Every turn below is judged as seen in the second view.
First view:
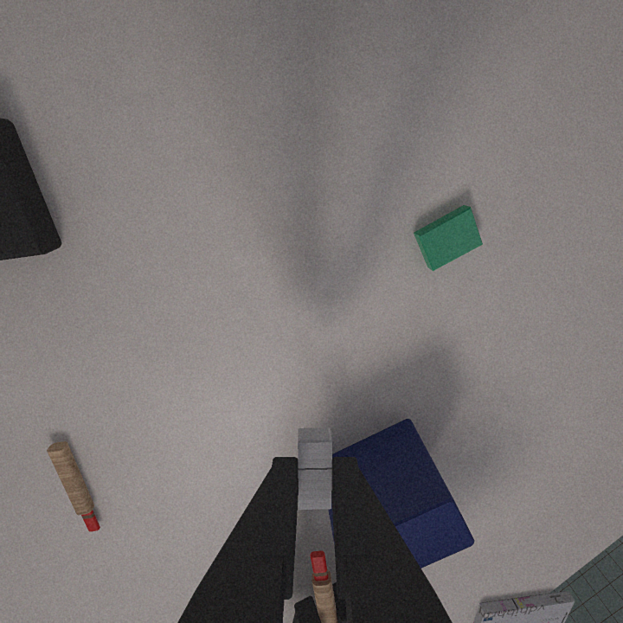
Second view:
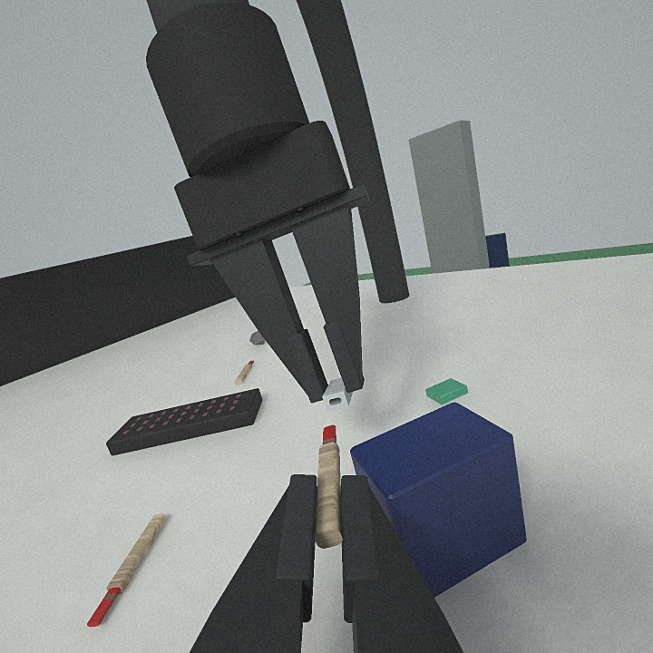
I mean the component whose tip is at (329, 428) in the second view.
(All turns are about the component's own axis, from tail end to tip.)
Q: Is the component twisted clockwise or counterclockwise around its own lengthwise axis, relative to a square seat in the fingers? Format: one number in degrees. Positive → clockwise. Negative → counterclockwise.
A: -19.9

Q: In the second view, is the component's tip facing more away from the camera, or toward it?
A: away

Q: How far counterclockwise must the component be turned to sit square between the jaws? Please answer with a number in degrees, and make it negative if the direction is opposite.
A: -19.9

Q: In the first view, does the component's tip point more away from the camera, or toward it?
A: toward
